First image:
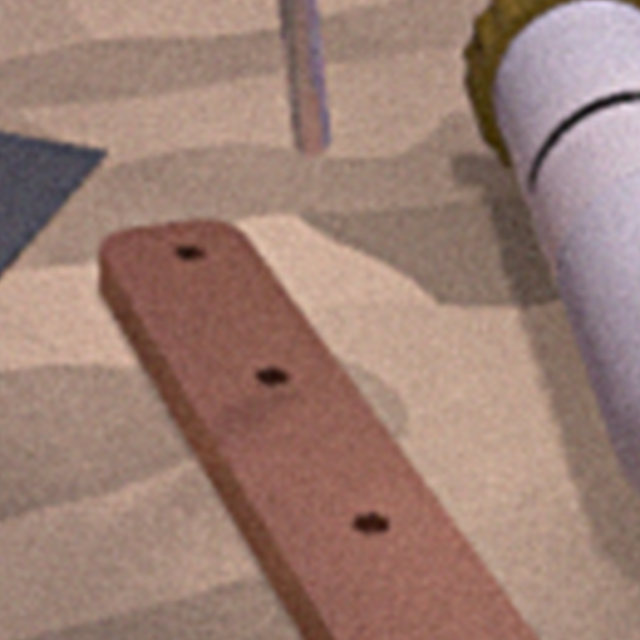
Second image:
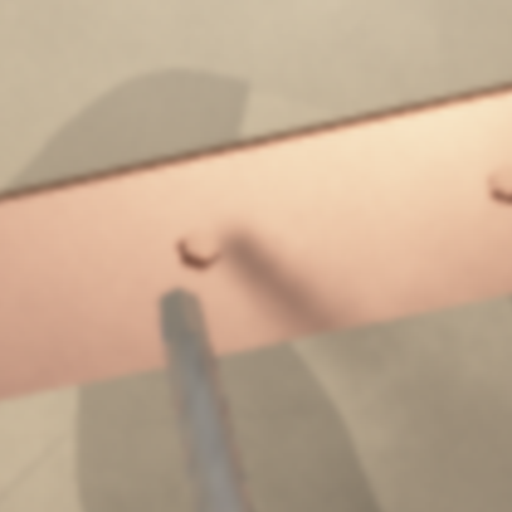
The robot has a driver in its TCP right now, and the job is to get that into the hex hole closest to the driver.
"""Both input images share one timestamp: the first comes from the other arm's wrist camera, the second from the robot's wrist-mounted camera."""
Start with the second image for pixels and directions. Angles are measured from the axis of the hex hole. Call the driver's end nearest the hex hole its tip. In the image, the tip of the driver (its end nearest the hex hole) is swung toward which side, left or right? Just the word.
left

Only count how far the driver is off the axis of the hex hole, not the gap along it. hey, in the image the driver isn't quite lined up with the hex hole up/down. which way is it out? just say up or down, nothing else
up

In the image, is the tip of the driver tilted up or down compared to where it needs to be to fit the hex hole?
up

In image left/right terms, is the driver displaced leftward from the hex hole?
No

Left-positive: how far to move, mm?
2 mm
